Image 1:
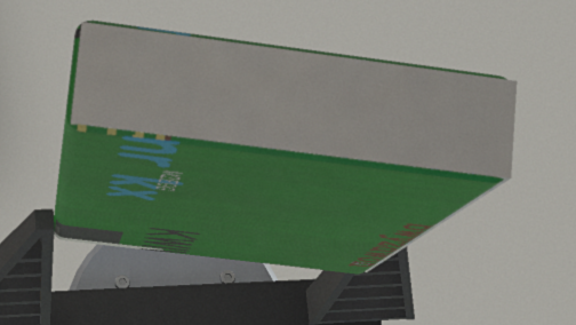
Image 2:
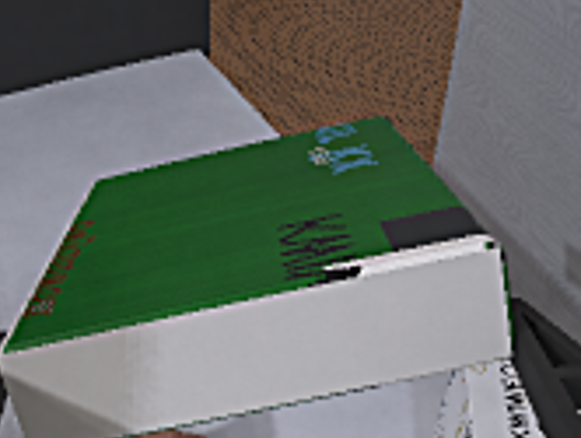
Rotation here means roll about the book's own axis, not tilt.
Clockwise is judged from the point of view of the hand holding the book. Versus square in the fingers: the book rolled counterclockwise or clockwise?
Counterclockwise

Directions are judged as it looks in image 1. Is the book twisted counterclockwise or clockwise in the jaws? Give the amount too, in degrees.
Clockwise, 9 degrees

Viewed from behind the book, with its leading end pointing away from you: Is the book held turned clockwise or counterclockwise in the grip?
Counterclockwise

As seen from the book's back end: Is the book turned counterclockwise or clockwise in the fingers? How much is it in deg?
Counterclockwise, 9 degrees

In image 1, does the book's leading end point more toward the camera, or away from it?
Toward
